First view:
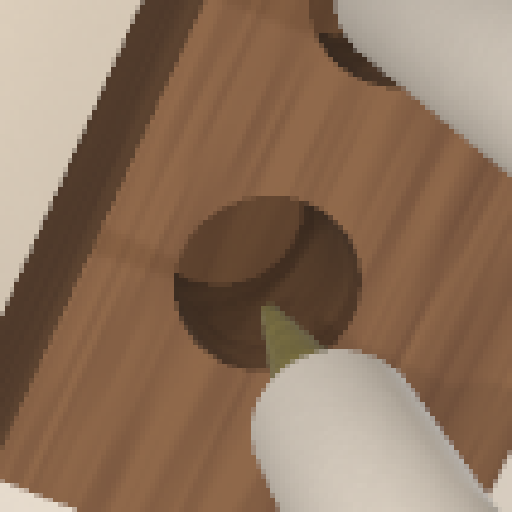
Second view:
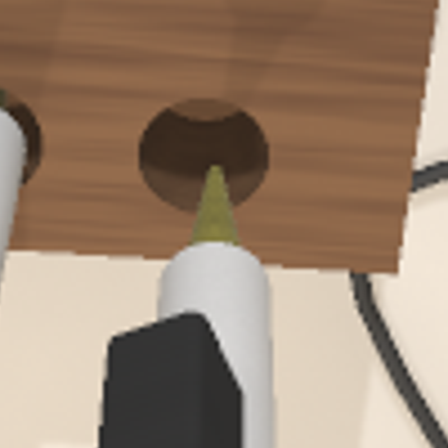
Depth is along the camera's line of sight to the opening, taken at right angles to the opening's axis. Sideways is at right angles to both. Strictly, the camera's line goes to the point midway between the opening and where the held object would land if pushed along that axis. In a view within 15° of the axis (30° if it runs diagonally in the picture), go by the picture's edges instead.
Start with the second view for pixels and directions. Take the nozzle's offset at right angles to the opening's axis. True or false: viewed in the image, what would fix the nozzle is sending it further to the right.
False
